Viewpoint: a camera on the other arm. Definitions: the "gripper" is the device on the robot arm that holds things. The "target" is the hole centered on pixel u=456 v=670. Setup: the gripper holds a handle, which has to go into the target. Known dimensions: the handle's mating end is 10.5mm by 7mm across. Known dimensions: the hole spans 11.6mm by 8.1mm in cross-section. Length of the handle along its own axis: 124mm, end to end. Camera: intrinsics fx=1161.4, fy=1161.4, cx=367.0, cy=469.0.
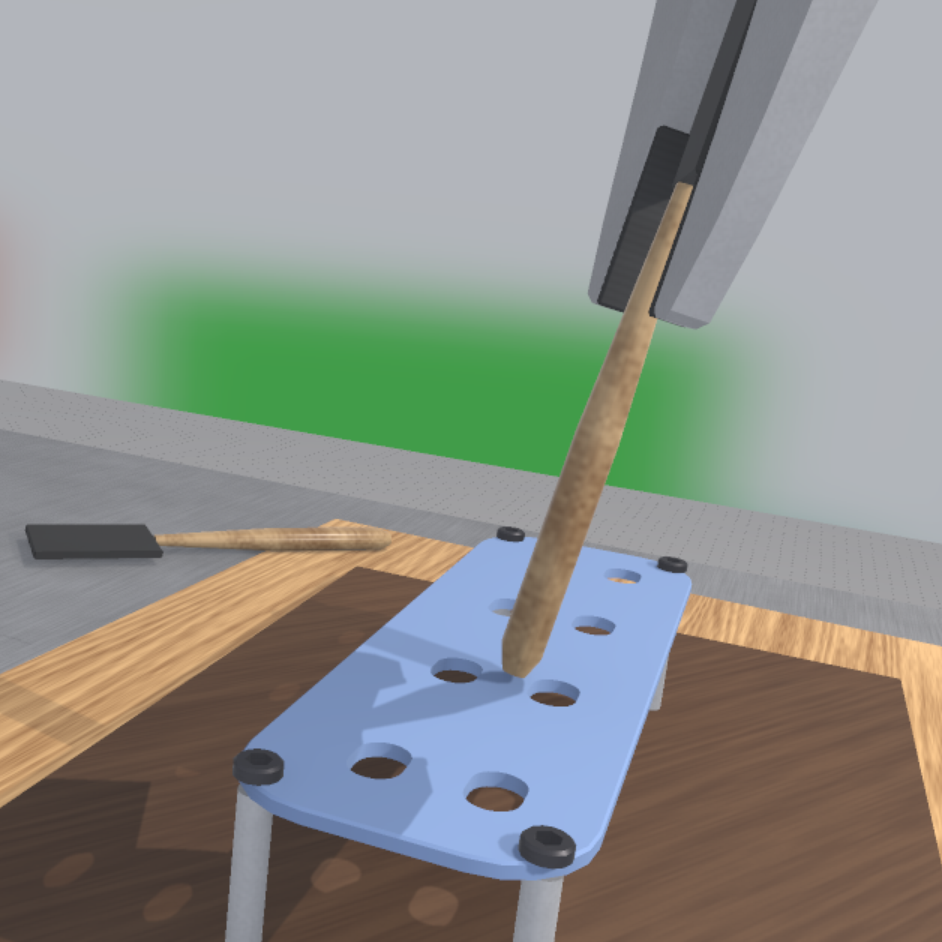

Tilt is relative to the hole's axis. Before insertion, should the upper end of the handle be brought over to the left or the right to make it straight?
left
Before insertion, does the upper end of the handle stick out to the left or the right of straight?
right
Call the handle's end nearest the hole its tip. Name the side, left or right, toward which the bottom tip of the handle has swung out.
left
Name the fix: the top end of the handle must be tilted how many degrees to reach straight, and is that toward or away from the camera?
3.9 degrees toward the camera
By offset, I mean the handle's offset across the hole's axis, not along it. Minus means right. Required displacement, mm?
9.6 mm
